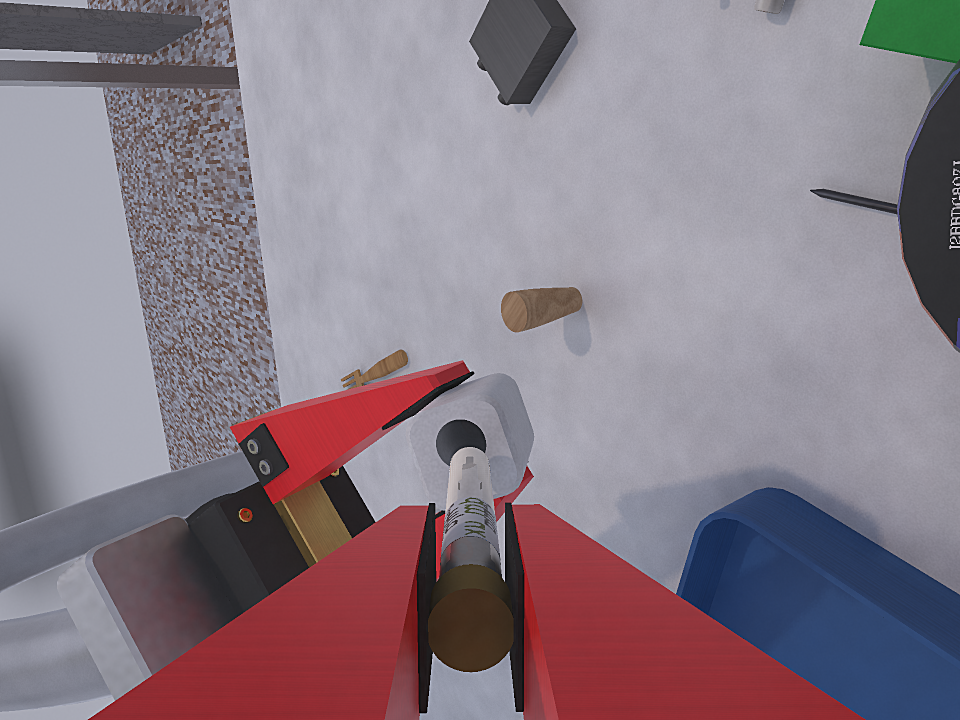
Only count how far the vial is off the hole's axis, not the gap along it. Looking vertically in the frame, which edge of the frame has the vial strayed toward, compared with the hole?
The bottom edge
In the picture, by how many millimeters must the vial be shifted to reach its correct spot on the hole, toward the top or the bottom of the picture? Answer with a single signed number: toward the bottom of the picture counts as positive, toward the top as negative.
-4 mm
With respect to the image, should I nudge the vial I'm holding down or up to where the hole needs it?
up
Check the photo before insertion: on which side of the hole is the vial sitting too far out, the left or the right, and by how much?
The right, 3 mm
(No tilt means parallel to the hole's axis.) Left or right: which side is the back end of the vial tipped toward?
Right
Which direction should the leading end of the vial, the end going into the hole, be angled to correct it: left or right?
right
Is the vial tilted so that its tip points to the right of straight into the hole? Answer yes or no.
no
